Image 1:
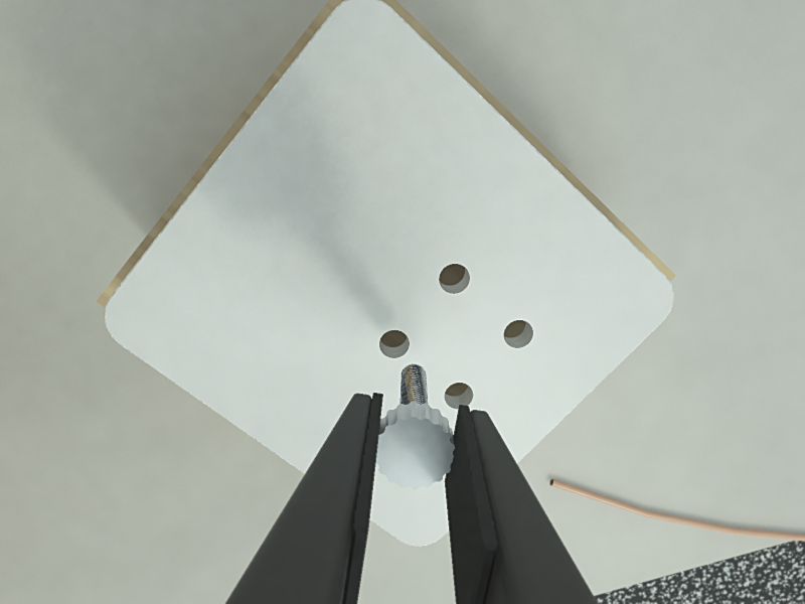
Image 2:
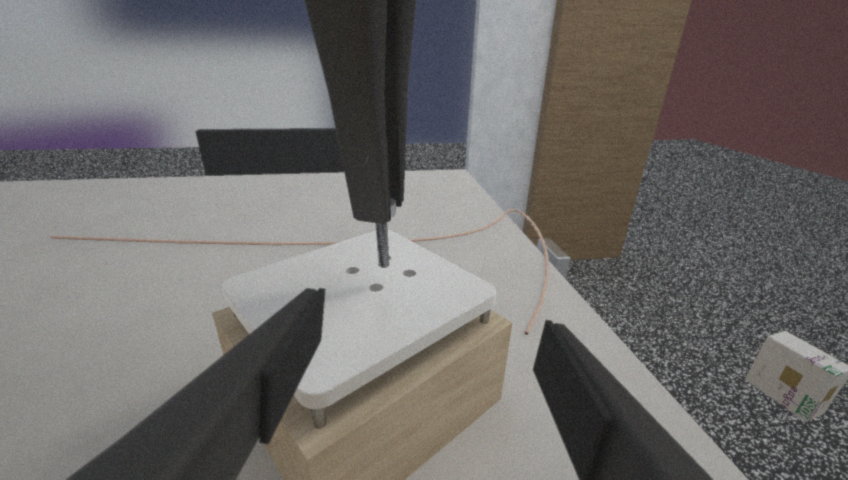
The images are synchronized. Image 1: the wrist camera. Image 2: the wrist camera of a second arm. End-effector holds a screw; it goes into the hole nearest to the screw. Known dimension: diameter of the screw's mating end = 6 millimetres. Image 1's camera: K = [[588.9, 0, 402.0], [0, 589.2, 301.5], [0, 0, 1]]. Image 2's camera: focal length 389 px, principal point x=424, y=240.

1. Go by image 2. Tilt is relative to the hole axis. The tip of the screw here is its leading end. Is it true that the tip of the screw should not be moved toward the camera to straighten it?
No

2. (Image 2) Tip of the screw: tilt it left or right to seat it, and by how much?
Left by 2°

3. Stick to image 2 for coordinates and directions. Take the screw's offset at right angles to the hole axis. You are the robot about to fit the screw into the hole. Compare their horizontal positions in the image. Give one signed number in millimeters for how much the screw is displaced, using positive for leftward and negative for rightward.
-4.3 mm

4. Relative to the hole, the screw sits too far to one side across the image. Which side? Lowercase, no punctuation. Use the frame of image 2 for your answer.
right

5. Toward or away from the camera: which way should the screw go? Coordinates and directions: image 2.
Toward the camera

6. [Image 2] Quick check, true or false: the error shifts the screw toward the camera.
False

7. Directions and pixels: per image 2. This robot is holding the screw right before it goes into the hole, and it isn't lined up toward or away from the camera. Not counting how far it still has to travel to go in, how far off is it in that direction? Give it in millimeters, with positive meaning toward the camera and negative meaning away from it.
-3.1 mm
